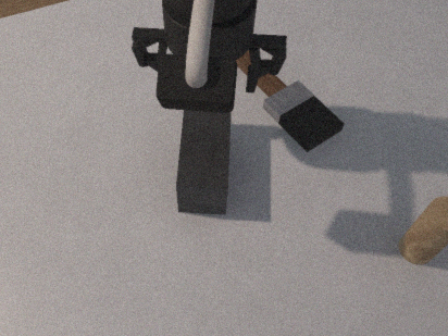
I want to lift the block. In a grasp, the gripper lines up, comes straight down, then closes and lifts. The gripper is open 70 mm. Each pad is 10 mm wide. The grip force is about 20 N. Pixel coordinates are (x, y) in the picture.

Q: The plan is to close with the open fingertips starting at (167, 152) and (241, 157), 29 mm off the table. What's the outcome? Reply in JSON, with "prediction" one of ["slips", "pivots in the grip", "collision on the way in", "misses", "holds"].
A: {"prediction": "holds"}
